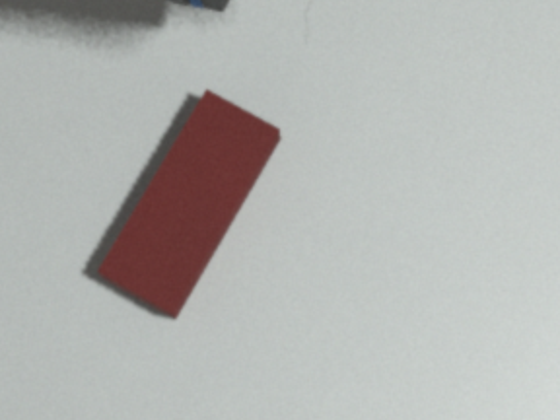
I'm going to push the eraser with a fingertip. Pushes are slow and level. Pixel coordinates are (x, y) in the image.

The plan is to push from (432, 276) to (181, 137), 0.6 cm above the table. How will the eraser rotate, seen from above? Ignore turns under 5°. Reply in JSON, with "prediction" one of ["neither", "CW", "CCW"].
{"prediction": "CCW"}

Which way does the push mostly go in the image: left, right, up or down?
left
